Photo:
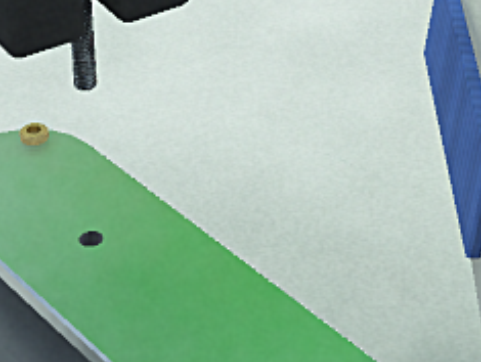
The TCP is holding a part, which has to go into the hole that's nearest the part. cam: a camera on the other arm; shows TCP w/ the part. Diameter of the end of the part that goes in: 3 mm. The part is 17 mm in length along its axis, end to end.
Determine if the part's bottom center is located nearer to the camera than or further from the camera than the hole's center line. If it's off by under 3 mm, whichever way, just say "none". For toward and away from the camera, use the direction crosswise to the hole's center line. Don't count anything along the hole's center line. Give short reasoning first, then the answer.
Bottom at x=85, y=85, hole at x=91, y=238
Gap along the axis ≈ 29.6 mm
Pushed straight in, it lands at x=99, y=275
Its miss has a component of 36.8 px nearer to the camera
Scale that way ≈ 4.79 px/mm
Offset = 36.8 / 4.79 = 7.7 mm
Answer: nearer

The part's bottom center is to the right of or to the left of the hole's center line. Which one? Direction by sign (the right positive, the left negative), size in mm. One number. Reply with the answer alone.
0.8

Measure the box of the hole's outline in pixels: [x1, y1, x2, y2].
[78, 231, 103, 246]

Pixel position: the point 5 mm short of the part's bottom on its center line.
x=83, y=50

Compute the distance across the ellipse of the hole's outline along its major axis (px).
25 px

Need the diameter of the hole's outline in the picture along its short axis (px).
16 px

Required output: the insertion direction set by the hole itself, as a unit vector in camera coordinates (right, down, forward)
[0.02, 0.92, 0.39]

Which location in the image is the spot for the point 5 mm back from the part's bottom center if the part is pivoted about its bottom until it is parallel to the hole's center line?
x=83, y=50
